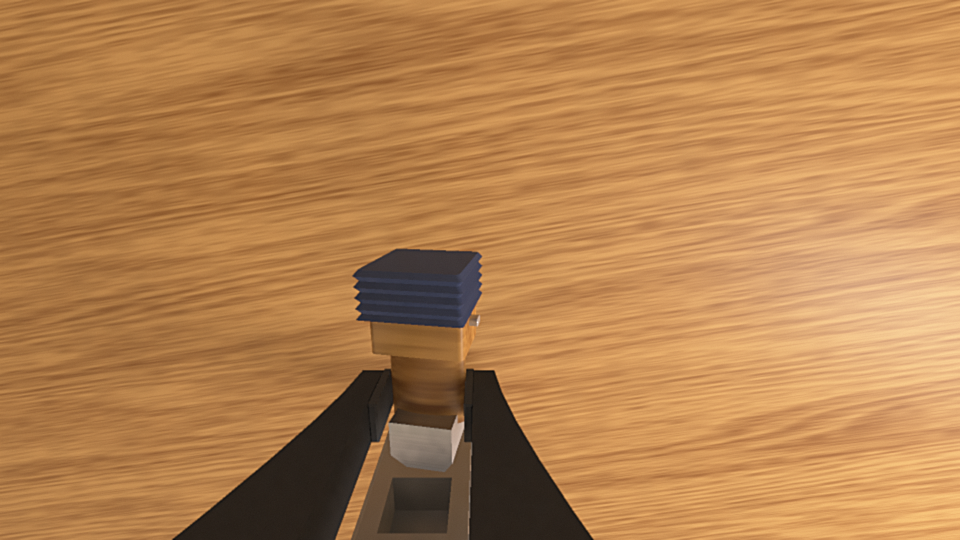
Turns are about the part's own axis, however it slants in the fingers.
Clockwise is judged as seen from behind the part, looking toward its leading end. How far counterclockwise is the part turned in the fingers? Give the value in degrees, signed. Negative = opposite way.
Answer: -10.1
